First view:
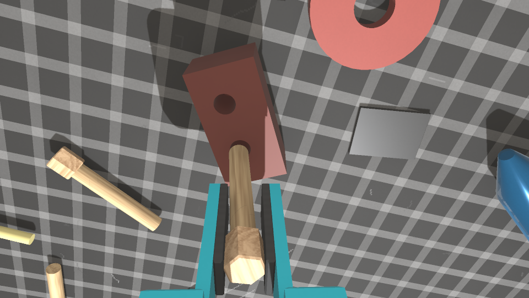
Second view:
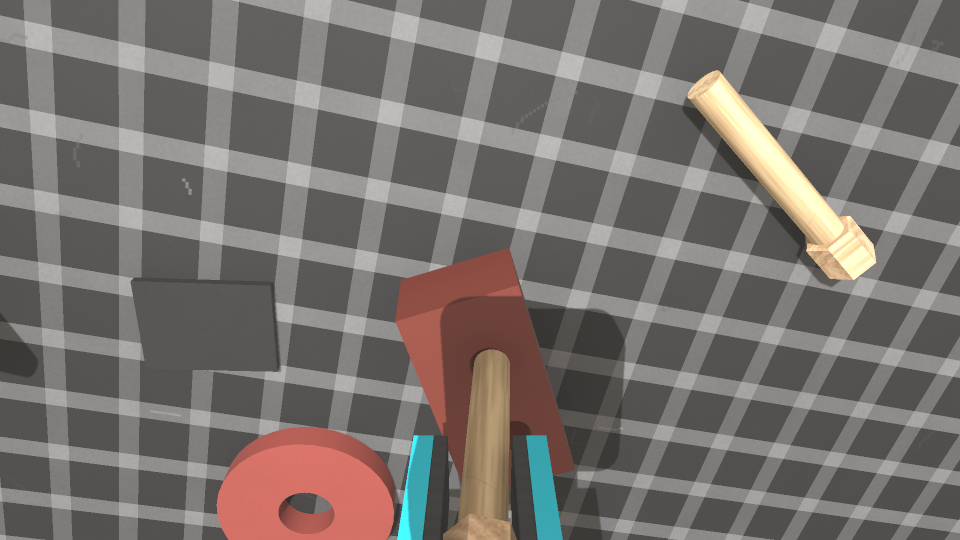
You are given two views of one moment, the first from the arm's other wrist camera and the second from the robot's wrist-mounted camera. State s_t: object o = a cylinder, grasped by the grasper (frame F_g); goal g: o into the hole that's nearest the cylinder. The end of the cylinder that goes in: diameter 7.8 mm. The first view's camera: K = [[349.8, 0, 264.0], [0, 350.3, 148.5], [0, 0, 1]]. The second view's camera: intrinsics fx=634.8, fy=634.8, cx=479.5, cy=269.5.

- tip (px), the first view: (238, 153)
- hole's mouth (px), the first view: (240, 149)
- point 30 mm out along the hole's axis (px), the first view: (234, 194)
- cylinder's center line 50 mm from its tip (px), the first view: (243, 244)
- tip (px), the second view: (492, 364)
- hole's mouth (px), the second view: (488, 364)
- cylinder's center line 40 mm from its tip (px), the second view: (484, 501)
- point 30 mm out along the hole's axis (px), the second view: (500, 457)
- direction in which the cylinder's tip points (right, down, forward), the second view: [0.05, -0.41, 0.91]
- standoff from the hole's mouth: 1.5 mm
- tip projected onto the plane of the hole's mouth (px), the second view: (491, 361)
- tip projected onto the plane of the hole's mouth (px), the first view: (238, 151)
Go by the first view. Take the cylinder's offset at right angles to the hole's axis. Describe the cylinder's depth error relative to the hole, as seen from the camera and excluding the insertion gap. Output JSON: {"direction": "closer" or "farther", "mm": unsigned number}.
{"direction": "farther", "mm": 1.0}
